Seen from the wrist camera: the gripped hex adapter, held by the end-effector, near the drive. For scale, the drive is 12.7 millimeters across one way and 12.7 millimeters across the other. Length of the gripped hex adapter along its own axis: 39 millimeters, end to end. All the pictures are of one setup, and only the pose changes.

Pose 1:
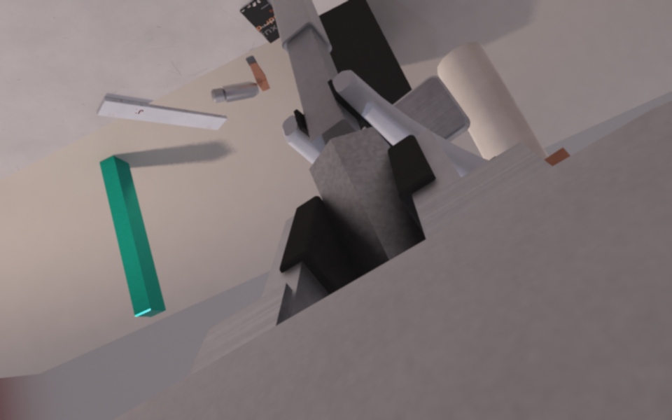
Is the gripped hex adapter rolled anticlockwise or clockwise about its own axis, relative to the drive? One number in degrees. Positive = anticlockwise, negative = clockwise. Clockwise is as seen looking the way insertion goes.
-3
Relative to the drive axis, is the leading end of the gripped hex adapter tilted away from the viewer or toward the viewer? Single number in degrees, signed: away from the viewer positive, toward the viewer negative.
-19
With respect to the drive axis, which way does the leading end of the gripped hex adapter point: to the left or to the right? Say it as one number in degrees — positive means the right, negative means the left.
-6
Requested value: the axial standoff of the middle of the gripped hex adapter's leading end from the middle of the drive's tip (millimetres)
6 mm

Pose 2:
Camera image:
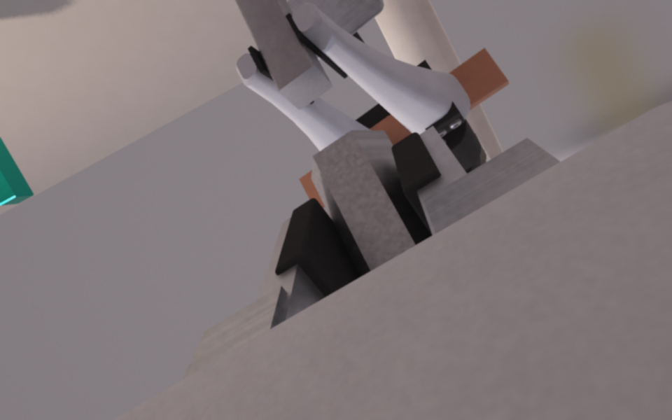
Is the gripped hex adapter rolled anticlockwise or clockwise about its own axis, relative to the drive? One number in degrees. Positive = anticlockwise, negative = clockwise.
30
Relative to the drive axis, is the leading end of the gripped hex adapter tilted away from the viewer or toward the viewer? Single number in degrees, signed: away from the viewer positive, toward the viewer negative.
-4
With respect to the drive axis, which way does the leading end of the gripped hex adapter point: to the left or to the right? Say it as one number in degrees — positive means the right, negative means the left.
-1
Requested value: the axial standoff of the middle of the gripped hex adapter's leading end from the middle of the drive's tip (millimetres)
21 mm

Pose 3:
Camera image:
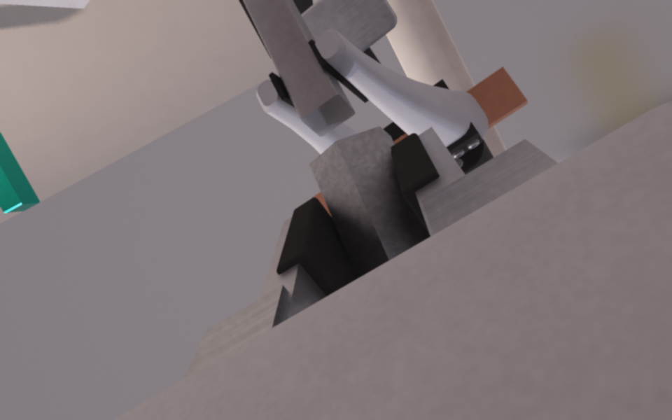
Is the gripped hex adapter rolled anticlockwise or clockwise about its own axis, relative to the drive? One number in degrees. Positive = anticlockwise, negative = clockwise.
0
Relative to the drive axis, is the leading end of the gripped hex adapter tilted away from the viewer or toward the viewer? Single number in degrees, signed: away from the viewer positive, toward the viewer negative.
-14
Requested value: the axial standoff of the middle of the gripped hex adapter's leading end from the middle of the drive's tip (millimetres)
10 mm

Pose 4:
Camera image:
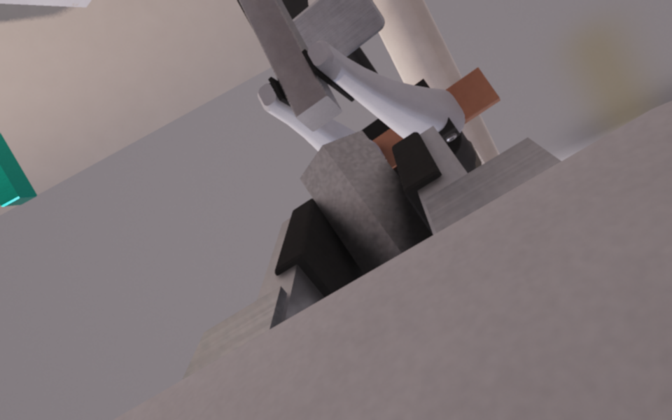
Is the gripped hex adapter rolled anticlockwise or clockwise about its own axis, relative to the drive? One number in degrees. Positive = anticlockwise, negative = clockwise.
-6
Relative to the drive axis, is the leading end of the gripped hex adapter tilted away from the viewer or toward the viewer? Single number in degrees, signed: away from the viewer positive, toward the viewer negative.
2
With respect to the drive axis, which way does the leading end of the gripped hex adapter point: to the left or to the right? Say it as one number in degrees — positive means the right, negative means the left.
-8
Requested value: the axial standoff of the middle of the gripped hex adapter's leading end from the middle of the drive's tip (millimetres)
25 mm

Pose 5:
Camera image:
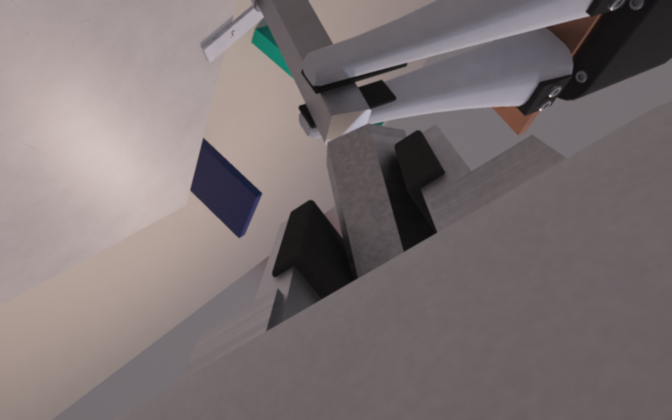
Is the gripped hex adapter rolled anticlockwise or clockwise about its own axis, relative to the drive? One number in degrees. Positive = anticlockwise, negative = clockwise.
-19
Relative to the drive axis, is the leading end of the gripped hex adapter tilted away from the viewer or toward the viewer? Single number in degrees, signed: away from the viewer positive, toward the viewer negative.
-4
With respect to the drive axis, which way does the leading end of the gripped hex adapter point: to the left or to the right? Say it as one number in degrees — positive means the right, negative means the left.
12
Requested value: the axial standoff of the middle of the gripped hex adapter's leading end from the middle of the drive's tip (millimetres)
8 mm

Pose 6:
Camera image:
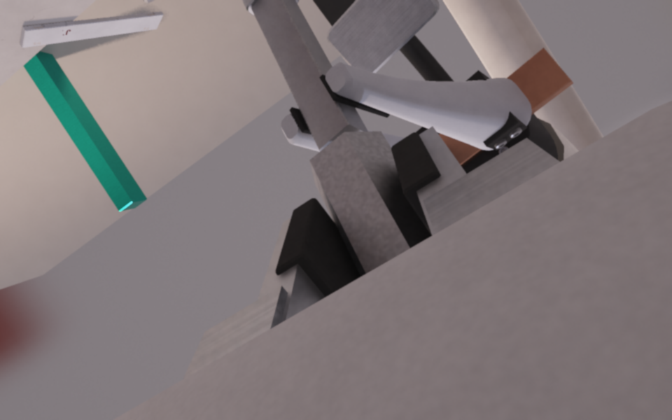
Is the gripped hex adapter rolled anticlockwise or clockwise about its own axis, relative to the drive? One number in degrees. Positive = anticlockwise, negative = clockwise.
-35
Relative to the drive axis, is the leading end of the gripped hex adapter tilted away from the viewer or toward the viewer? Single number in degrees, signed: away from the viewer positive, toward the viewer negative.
0
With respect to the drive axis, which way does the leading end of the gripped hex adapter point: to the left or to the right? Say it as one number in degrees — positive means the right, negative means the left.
-2
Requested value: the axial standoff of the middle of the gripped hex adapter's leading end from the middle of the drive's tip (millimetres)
7 mm
